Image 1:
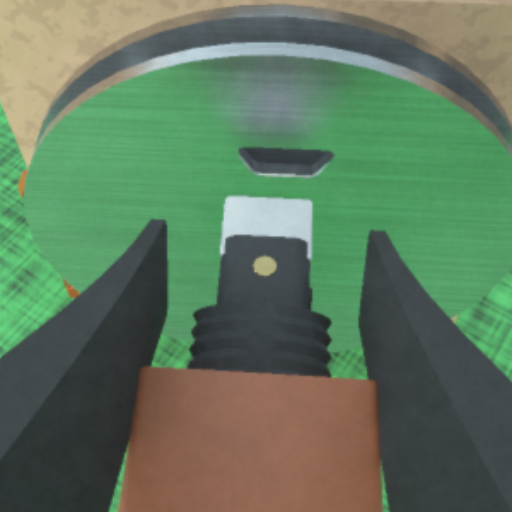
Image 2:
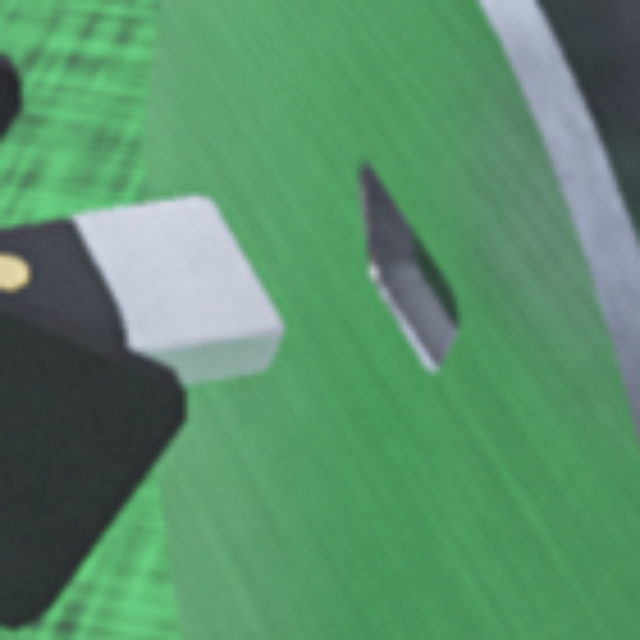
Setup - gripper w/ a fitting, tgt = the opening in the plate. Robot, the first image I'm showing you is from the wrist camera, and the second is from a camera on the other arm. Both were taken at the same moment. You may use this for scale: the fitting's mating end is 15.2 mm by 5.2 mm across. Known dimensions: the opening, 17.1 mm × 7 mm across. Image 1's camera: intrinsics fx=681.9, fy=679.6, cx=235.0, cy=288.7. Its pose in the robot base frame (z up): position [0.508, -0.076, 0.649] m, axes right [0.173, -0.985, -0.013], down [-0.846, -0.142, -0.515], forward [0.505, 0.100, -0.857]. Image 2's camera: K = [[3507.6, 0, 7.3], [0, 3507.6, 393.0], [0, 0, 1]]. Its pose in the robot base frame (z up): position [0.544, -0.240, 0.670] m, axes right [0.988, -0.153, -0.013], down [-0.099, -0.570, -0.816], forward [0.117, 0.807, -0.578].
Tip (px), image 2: (244,293)
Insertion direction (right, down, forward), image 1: [0.07, -0.86, 0.51]
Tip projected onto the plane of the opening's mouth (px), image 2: (389,270)

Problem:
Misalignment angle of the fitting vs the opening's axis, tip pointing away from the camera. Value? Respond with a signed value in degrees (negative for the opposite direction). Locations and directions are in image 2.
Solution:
0
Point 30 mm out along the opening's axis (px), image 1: (278,304)

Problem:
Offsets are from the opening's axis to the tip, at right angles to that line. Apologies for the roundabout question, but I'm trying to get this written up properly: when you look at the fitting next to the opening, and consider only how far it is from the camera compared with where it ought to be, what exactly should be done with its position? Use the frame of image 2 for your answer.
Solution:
Move it closer to the camera

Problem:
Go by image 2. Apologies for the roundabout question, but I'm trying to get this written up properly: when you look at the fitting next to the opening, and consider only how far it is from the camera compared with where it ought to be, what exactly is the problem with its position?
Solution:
It's too far from the camera
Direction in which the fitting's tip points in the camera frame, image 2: [0.97, -0.16, 0.20]
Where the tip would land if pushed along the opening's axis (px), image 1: (271,167)
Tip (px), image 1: (268,206)
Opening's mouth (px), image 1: (285,162)
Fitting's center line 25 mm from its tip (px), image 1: (261,331)
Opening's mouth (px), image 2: (404,274)
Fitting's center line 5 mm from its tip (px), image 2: (164,305)

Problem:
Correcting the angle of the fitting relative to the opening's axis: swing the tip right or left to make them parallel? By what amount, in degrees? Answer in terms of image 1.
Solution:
0 degrees
